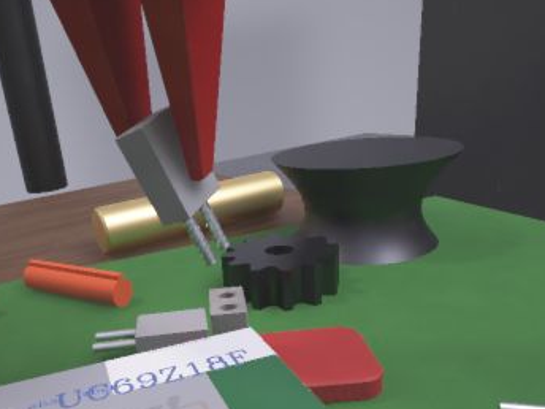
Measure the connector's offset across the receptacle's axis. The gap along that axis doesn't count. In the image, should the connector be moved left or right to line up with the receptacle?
Right
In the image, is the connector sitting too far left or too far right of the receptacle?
Left
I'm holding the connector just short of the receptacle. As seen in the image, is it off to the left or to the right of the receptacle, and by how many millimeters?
To the left, 1.3 mm
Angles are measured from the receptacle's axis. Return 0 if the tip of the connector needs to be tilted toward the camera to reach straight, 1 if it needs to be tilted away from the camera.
0
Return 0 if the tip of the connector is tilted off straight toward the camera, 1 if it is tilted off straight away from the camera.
1
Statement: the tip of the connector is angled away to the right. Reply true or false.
true
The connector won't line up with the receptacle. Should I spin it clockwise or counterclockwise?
Spin it 32° counterclockwise.
